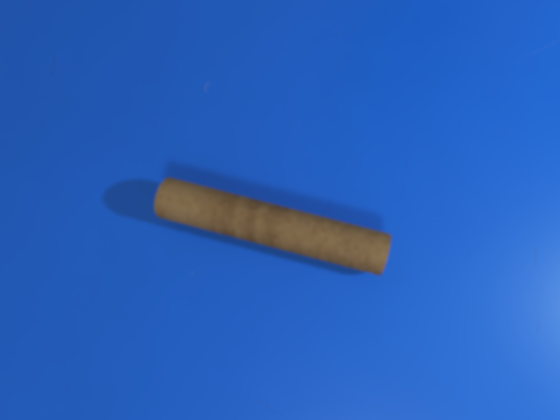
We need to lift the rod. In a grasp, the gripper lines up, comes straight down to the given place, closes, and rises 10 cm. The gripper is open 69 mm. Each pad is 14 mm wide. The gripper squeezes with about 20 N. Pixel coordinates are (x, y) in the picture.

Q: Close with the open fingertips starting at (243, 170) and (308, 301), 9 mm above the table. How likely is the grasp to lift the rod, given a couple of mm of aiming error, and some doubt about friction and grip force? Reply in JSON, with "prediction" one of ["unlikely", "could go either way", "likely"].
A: {"prediction": "could go either way"}
